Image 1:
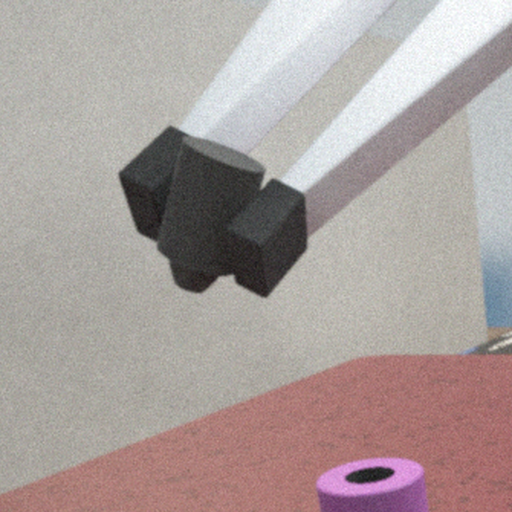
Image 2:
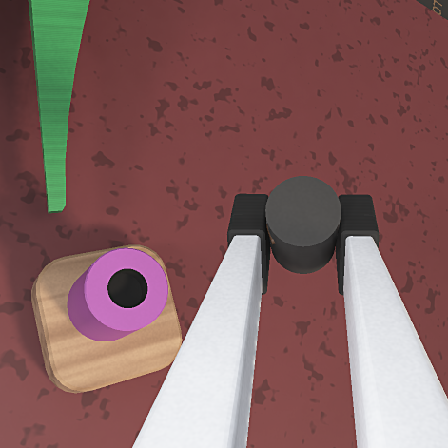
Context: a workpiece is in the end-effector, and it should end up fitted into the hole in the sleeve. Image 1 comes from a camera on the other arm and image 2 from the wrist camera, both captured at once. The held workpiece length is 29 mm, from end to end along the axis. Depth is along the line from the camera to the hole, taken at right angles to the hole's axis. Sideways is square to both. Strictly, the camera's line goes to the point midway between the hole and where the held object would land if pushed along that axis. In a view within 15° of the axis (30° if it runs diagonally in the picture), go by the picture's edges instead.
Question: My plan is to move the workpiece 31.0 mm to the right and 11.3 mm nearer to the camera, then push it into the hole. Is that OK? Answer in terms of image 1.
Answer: No. Tilt the workpiece's rear end 25° to the left and 16° further from the camera, pivoting on its tip. Then make that move, and push it straight in.
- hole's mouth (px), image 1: [369, 475]
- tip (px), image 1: [189, 286]
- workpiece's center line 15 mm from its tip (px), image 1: [207, 219]
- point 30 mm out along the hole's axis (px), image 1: [351, 343]
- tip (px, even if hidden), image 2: [303, 249]
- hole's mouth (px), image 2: [128, 288]
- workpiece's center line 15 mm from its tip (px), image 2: [303, 231]
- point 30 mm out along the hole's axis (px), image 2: [159, 265]
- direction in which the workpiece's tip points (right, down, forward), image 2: [0.00, 0.36, 0.93]
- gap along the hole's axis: 44.6 mm
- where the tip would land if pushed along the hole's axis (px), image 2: [232, 283]
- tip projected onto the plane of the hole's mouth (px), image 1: [229, 483]
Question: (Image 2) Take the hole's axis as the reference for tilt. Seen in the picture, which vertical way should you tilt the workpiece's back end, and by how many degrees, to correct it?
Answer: Down, 17°
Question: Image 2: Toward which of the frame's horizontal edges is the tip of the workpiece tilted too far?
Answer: Toward the bottom edge
